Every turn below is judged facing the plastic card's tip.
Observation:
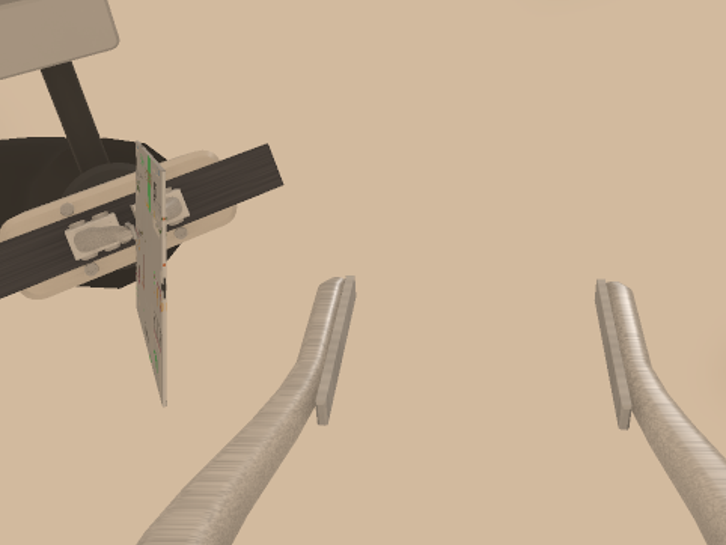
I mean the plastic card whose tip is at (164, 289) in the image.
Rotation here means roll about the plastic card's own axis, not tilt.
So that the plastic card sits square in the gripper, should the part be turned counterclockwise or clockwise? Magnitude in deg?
19 degrees counterclockwise
